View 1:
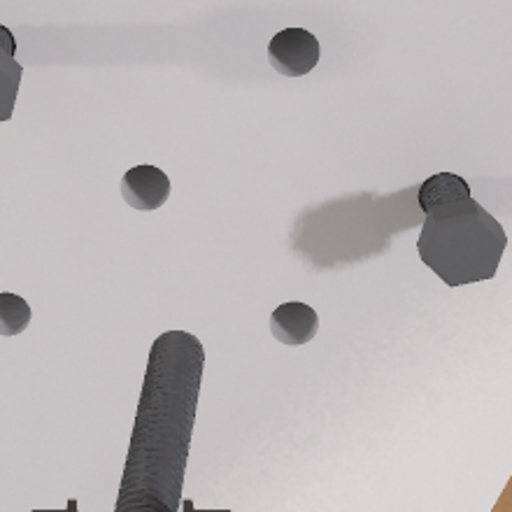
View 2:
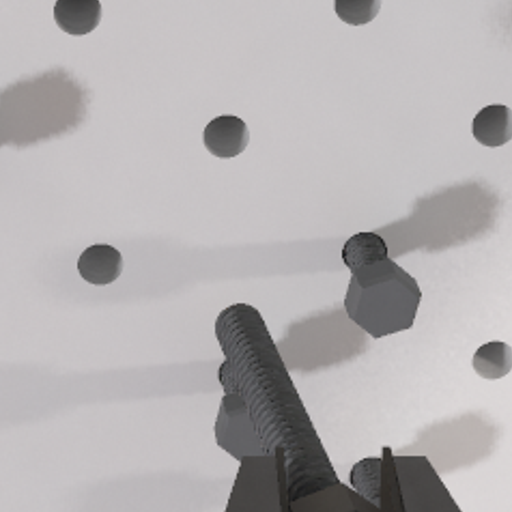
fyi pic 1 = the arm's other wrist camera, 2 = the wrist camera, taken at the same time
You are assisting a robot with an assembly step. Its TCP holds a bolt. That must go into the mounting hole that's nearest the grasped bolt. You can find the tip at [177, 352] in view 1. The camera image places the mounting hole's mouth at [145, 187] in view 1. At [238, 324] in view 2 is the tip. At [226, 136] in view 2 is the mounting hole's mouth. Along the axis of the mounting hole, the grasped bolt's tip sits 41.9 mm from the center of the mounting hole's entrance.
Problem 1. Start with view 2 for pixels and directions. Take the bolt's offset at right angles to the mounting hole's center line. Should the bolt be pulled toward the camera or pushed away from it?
pulled
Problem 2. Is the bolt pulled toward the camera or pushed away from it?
pushed
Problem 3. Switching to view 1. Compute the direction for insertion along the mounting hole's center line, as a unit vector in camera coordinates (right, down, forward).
[0.09, -0.35, 0.93]
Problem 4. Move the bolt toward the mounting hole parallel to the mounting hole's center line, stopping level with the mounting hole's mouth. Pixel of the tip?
[172, 170]
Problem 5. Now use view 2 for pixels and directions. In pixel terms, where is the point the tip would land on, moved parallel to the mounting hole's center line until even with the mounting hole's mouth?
[201, 154]
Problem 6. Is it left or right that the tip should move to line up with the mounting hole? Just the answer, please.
Right
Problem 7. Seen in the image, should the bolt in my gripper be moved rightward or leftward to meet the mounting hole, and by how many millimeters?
Rightward, 3.4 mm
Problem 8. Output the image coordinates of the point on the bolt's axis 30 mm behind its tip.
[316, 502]
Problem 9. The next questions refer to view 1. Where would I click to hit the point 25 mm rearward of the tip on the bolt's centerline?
[147, 506]
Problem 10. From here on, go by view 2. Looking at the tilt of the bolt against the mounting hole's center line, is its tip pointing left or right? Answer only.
Left
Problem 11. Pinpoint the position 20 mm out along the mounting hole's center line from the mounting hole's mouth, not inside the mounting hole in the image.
[244, 207]
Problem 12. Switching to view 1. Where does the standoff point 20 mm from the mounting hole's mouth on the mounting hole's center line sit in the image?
[144, 266]
